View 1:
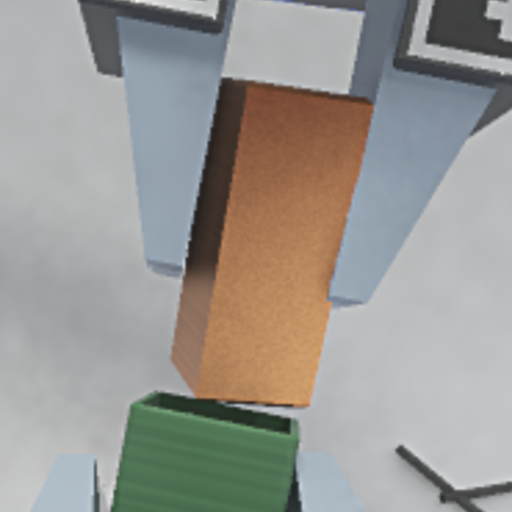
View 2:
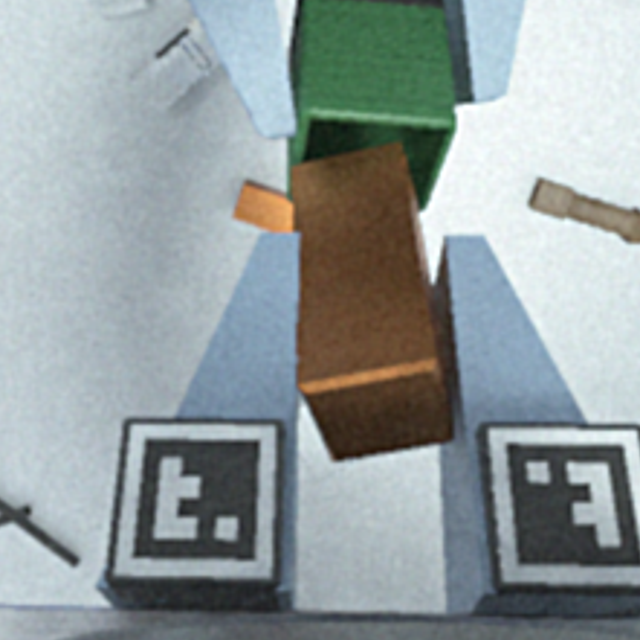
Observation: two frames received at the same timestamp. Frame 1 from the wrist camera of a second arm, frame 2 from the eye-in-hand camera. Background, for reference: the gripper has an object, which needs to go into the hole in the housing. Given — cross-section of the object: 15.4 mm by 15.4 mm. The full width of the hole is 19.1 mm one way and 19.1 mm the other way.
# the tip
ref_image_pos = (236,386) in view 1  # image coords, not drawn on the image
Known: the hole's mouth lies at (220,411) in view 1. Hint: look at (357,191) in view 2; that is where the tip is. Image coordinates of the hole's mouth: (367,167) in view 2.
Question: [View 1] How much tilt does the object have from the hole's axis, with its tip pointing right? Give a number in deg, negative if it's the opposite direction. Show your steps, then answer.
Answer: Tip at (236,386)
30 mm back along its center line: (277,160)
If it were straight, that would be at (280,163)
The difference has a component of 3.7 px left
At about 7.87 px/mm, that's 3.7 / 7.87 = 0.5 mm
Its tail end leans asin(0.5 / 30) = 1° that way, so its tip points right
So: 1
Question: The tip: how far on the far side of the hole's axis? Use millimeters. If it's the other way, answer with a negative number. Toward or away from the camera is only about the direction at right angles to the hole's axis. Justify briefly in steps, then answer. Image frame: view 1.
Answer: View 1: tip at (236,386), hole at (220,411)
View 2: tip at (357,191), hole at (367,167)
Let g be the gap along the axis, d the offset away from view 1's camera, and s the offset to the right in view 1
s ≈ 1.4 mm
In view 1 it looks 3.7 mm out along the axis: 0.99 g + 0.11 d = 3.7
In view 2 it looks 3.4 mm out along the axis: 0.79 g + 0.61 d - 0.09 s = 3.4
Solving: g = 3.6 mm, d = 1.1 mm
So: 1.1
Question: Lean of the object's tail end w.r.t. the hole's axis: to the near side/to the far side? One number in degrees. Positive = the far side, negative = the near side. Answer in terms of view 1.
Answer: -13
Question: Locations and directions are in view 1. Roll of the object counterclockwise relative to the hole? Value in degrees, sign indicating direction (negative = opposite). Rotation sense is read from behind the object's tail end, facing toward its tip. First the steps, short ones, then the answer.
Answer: Across its tip, its midline runs from (186,383) to (284,390)
Matched to the hole, that would run from (185,377) to (287,396)
So it's rolled about 22° counterclockwise
So: 22
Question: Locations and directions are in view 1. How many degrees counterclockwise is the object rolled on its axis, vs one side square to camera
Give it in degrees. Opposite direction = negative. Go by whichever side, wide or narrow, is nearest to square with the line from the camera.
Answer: 19
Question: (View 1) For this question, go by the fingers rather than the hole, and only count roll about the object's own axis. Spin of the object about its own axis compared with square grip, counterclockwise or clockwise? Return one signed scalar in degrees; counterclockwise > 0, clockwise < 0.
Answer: 15
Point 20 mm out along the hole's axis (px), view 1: (249,263)
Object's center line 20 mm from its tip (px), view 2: (368,296)
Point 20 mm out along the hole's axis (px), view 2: (373,288)
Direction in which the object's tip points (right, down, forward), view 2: [-0.02, -0.67, 0.74]
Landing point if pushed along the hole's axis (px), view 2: (357,172)
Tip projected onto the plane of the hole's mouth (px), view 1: (230,412)
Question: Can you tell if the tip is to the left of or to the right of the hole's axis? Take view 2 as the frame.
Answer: Left
